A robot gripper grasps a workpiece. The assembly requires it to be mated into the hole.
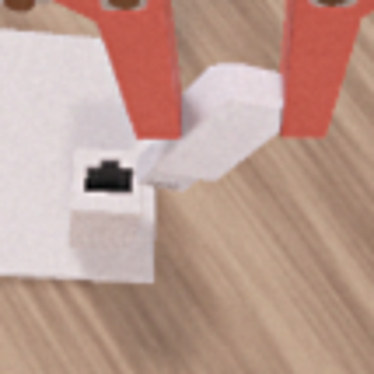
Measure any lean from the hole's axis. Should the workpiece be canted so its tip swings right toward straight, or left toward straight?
Right
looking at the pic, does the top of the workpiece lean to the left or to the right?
right
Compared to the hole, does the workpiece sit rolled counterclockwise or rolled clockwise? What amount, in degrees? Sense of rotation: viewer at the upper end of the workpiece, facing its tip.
0 deg
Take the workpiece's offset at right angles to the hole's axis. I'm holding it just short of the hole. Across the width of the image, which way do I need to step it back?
To the left.
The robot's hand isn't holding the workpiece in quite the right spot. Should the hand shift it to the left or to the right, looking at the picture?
It should shift it to the left.
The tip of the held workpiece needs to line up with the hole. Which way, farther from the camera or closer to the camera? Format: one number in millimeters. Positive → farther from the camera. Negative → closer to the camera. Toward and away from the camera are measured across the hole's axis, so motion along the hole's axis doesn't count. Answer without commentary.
1.3
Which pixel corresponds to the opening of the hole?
[109, 180]
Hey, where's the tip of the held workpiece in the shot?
[159, 175]
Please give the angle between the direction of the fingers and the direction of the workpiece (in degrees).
27
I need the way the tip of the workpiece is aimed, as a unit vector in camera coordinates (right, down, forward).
[-0.43, 0.40, 0.81]
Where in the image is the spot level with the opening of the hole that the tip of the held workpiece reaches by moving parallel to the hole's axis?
[152, 196]
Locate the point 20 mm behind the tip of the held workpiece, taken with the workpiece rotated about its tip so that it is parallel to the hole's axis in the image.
[172, 138]
